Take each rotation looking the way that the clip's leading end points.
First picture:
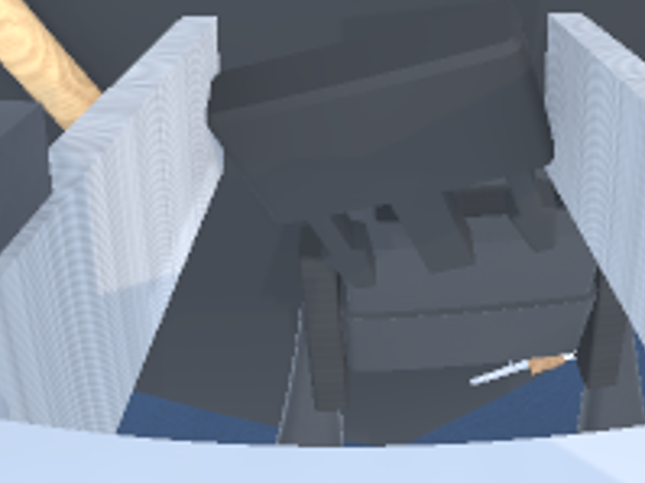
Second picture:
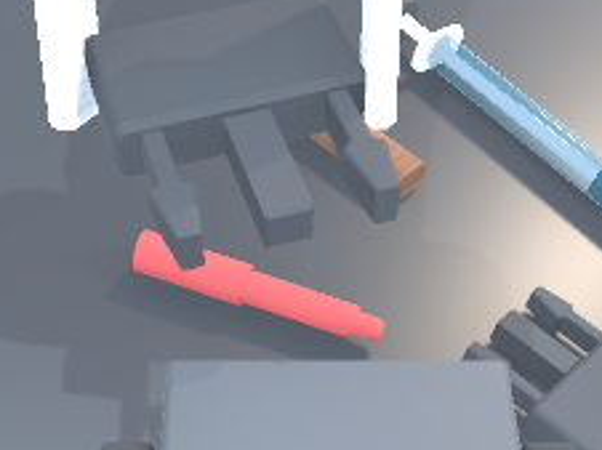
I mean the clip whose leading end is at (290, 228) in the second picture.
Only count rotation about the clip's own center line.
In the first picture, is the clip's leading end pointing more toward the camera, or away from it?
away
